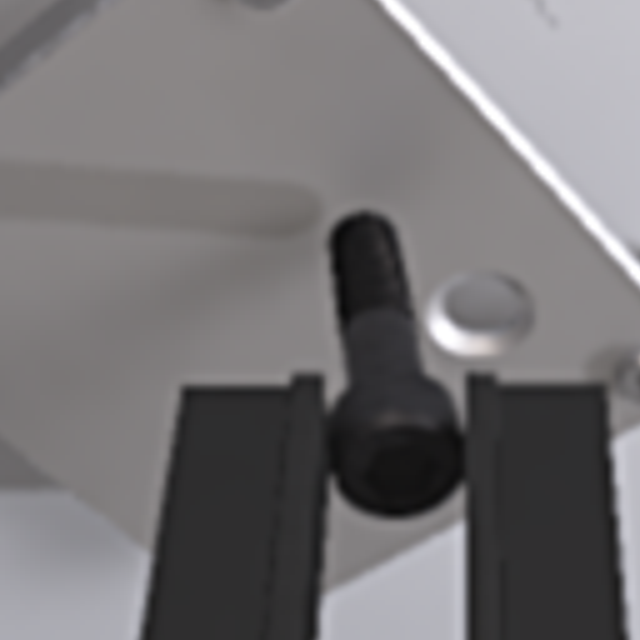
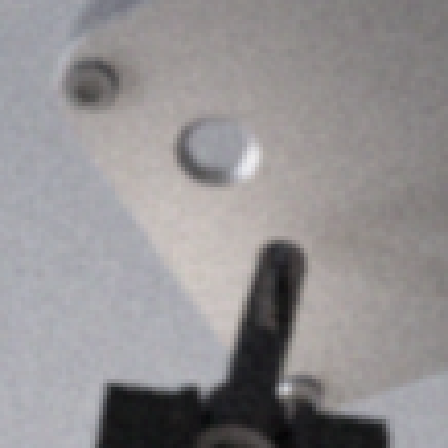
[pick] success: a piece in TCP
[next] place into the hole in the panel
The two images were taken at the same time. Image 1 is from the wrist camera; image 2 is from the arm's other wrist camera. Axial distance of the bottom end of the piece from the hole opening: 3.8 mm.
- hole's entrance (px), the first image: x=481, y=314
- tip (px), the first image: x=363, y=240
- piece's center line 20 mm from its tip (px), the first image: x=386, y=381
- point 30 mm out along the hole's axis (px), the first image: x=484, y=571
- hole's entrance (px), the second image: x=217, y=151
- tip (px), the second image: x=283, y=258
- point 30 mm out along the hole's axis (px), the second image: x=201, y=309
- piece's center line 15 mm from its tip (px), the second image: x=261, y=345
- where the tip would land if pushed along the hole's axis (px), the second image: x=283, y=241
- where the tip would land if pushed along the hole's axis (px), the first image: x=365, y=213
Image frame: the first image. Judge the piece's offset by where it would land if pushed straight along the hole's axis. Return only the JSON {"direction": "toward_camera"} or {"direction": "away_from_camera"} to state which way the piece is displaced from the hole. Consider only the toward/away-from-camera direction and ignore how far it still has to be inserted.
{"direction": "toward_camera"}
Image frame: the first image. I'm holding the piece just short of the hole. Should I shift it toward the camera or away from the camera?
I should shift it away from the camera.
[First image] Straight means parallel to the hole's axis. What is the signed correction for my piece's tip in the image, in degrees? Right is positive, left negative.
7°
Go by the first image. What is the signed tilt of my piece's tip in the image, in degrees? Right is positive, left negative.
-7°
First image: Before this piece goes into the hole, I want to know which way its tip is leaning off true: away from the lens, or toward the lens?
Away from the lens
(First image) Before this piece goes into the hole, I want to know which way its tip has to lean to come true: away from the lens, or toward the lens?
Toward the lens
